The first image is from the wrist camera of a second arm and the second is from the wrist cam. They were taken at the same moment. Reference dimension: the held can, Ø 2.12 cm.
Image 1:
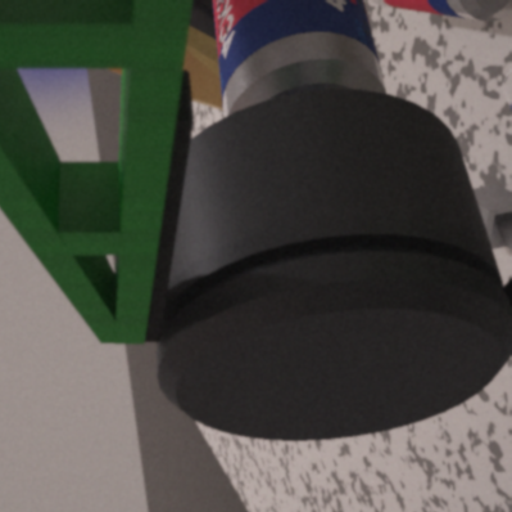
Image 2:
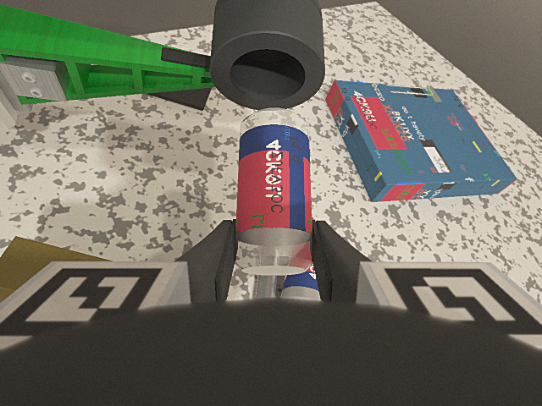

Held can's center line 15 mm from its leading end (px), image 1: (293, 54)
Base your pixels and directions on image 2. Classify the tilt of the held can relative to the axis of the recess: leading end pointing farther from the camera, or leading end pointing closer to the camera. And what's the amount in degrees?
1 degree closer
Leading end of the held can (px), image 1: (307, 132)
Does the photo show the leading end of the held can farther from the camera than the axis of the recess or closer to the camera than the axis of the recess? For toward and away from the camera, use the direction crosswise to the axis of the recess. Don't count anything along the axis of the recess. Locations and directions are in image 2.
Farther
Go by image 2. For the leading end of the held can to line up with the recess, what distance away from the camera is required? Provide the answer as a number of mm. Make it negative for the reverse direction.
-4.4
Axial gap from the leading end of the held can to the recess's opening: 13.9 mm
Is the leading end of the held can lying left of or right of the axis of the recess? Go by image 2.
Right
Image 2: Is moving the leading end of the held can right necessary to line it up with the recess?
No
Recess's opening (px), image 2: (267, 77)
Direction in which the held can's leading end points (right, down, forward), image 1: [-0.01, 0.86, -0.51]
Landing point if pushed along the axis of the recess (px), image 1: (322, 216)
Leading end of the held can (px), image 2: (274, 123)
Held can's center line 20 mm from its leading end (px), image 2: (274, 183)
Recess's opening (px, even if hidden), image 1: (299, 199)
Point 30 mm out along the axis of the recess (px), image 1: (270, 29)
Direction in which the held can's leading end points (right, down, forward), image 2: [0.00, -0.94, 0.33]
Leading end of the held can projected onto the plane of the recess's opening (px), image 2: (274, 87)
